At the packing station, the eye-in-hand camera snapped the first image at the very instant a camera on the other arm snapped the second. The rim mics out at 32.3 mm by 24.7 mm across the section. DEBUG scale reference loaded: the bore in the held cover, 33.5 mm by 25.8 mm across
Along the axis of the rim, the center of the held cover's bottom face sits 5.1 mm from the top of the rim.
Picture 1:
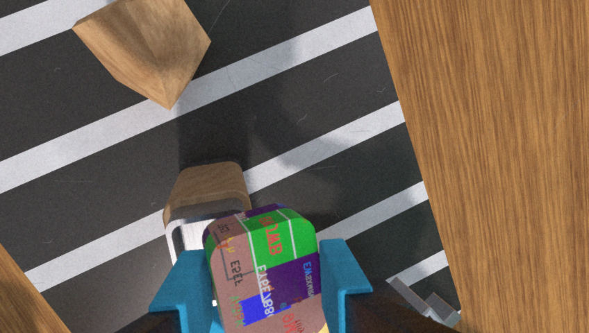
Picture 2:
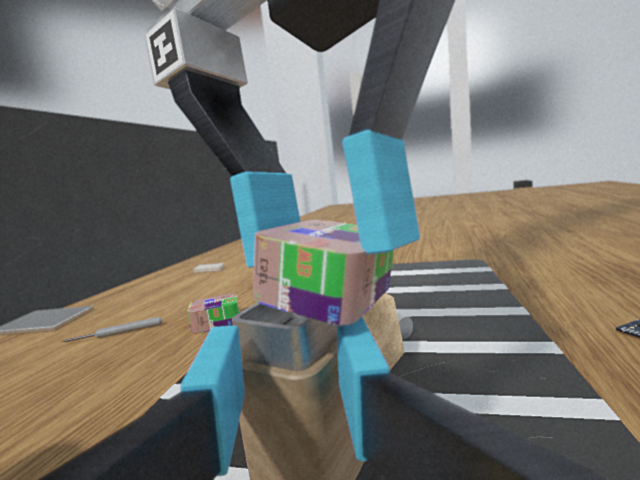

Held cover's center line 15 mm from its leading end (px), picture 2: [330, 240]
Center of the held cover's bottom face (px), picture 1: [256, 265]
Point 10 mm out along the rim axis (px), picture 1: [213, 278]
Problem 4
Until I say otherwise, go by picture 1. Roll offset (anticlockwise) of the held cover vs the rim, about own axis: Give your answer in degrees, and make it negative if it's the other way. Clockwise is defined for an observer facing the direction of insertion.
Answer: 1
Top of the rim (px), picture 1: [213, 261]
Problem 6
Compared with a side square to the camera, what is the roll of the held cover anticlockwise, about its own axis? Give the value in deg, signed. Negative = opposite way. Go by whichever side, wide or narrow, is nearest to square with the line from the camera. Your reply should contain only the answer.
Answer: -20
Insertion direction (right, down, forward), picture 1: [-0.22, -0.23, 0.95]
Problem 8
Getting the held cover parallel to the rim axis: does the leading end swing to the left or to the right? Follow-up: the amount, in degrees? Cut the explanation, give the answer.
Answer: Right, 10°
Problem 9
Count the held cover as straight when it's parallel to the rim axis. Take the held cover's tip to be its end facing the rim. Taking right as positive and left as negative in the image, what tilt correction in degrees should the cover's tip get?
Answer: 10°
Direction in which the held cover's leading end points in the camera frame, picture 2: [-0.08, 0.97, 0.21]
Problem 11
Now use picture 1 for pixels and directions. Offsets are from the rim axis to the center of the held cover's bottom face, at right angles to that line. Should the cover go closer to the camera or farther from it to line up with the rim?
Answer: Closer
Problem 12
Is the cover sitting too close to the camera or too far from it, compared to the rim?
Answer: Too far
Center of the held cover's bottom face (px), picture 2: [325, 291]
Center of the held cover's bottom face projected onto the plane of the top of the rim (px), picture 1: [254, 257]
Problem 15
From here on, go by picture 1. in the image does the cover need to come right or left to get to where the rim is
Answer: left
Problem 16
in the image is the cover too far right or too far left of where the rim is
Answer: too far right
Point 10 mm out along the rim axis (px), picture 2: [288, 272]
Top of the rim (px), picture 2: [293, 303]
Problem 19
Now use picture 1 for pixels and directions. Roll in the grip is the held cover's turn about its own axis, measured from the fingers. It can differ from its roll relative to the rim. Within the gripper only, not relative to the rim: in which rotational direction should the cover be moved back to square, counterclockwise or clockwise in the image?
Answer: Clockwise
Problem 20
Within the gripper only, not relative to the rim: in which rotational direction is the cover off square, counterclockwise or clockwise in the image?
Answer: Counterclockwise
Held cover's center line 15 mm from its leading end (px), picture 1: [271, 287]
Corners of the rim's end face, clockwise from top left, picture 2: [226, 320], [289, 284], [351, 288], [298, 330]
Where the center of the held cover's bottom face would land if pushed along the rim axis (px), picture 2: [327, 309]
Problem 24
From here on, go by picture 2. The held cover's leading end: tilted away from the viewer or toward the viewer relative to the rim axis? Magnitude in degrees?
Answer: Away, 3°
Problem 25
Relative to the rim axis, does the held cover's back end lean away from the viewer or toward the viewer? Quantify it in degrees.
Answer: Toward, 3°
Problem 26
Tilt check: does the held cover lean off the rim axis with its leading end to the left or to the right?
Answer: Left
